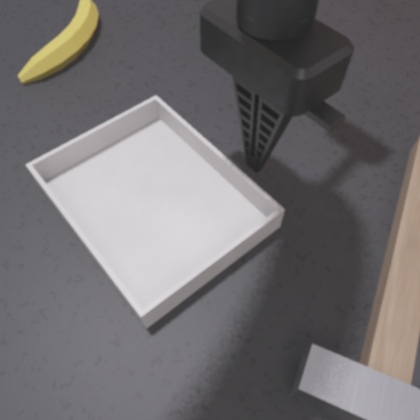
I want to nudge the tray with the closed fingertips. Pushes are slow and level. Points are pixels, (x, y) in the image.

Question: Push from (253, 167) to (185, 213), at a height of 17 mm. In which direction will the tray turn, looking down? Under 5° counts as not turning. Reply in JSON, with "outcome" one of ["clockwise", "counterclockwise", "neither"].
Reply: {"outcome": "clockwise"}
